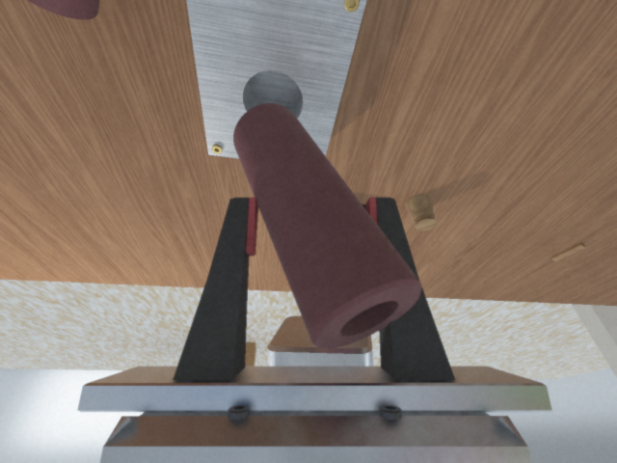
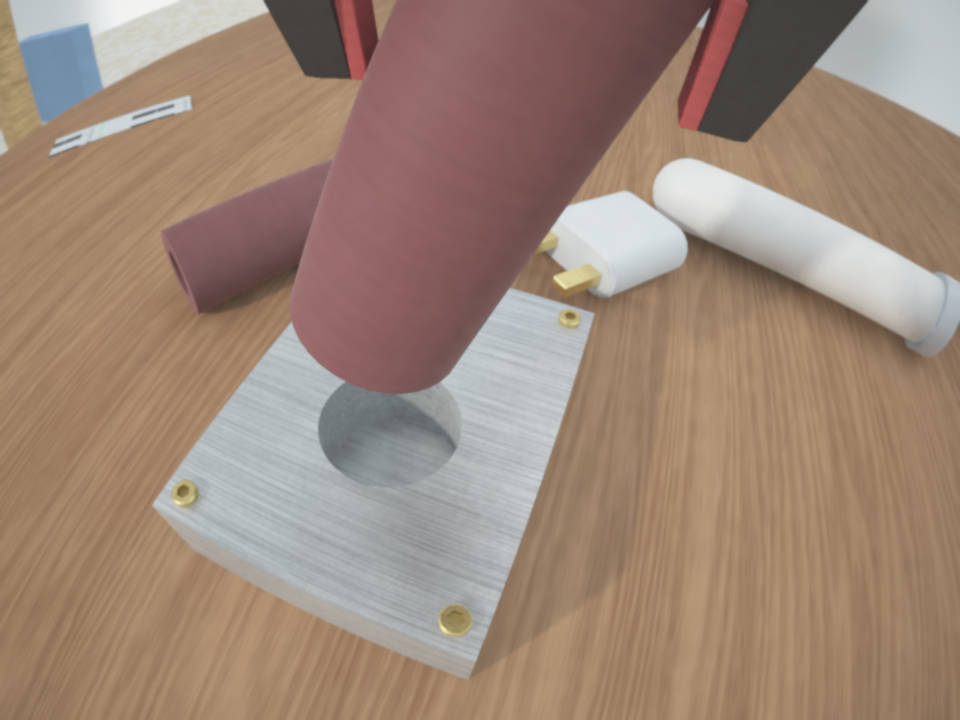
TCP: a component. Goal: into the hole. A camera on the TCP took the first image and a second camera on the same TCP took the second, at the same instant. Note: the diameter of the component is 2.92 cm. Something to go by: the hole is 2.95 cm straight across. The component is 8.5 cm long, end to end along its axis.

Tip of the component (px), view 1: [267, 137]
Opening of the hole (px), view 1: [273, 102]
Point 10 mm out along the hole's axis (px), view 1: [271, 113]
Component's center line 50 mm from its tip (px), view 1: [312, 217]
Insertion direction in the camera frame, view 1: [0.00, -0.79, 0.62]
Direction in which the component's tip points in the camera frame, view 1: [-0.37, -0.70, 0.62]
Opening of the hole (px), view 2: [389, 422]
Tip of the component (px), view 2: [378, 317]
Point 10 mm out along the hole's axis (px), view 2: [386, 392]
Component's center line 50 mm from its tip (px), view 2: [531, 27]
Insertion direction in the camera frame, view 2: [-0.07, 0.66, 0.74]
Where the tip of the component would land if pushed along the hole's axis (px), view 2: [389, 422]
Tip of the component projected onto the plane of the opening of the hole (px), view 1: [273, 102]

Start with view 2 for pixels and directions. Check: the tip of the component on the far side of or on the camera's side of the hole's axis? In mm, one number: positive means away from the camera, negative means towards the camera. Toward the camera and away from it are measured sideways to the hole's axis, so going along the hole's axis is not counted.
0.0

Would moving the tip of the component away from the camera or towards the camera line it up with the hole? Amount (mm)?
0.0 mm

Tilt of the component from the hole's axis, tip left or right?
Left

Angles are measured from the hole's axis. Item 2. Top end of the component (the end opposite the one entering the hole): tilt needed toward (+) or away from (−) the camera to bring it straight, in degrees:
-5°

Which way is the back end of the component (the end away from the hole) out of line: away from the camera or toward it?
Toward it

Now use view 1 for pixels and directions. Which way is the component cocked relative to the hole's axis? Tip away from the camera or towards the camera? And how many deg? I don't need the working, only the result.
Away, 8°
